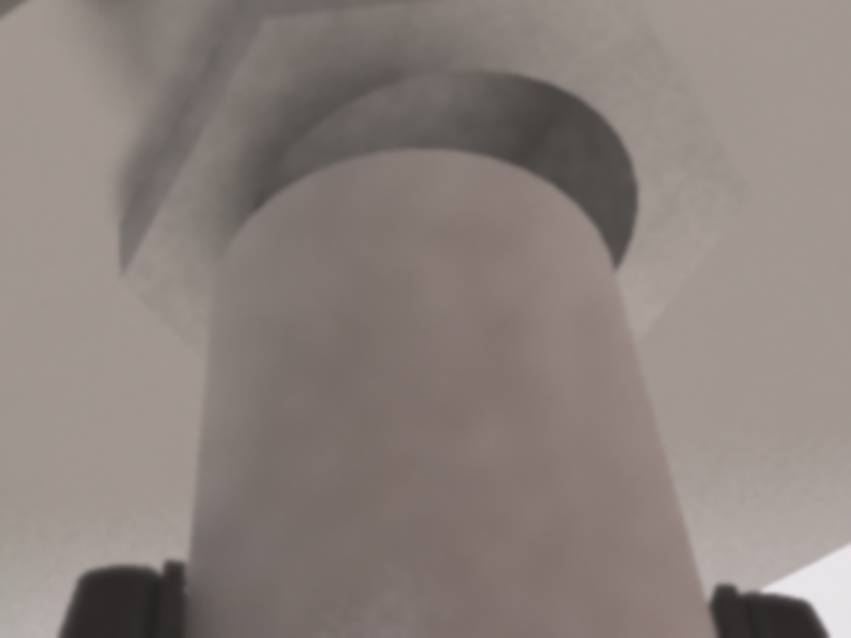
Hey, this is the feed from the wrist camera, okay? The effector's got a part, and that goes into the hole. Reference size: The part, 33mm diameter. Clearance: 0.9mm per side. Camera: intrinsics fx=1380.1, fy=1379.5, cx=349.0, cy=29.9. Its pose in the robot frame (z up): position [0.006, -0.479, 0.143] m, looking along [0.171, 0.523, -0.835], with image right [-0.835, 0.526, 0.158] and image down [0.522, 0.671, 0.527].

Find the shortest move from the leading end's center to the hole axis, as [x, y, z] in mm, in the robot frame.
[-3.9, 2.1, 0.0]
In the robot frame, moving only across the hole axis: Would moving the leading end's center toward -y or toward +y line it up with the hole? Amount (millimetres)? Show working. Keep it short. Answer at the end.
Move to the right ≈ 4.3 mm, along [-0.95, 0.30, 0.00]
Move away from the viewer ≈ 0.8 mm, along [0.30, 0.95, 0.00]
y: 4.3 × 0.3 + 0.8 × 0.95 = 2.0 mm
=> +y, 2.0 mm
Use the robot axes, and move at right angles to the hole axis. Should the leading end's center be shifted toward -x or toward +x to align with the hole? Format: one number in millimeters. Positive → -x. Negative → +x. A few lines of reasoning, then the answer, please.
Move to the right ≈ 4.3 mm, along [-0.95, 0.30, 0.00]
Move away from the viewer ≈ 0.8 mm, along [0.30, 0.95, 0.00]
x: 4.3 × -0.95 + 0.8 × 0.3 = -3.8 mm
=> +3.8
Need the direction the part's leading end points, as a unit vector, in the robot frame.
[-0.11, 0.09, -0.99]
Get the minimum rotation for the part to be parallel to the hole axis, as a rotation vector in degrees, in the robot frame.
[-5, -6, 0]
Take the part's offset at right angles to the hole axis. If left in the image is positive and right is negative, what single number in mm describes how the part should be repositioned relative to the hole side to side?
-4.3 mm
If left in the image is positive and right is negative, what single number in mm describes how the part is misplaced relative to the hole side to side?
+4.3 mm
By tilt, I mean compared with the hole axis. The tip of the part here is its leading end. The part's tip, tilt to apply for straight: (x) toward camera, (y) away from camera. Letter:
x
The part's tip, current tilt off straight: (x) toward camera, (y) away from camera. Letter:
y
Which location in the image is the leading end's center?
[414, 312]
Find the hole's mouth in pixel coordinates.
[445, 237]
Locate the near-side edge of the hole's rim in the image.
[399, 81]
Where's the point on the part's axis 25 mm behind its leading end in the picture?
[438, 574]
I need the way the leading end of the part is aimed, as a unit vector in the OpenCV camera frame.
[-0.02, -0.52, 0.85]
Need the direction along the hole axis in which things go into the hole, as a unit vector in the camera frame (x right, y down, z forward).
[-0.16, -0.53, 0.84]
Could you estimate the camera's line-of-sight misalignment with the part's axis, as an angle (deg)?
43 deg
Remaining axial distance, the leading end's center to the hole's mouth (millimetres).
8.4 mm
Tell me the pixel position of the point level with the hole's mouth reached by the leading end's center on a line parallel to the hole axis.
[395, 245]
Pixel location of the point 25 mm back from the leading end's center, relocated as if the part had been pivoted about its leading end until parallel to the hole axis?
[488, 574]
